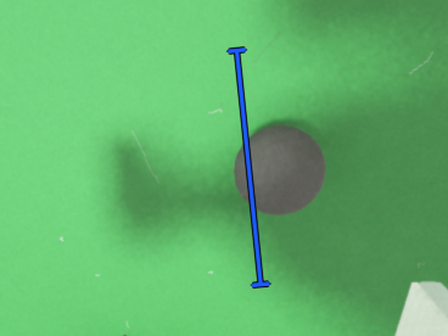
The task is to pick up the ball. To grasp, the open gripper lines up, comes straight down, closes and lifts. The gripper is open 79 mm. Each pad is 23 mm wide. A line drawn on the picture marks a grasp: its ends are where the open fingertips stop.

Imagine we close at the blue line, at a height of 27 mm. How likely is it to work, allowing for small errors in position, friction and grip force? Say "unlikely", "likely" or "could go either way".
unlikely
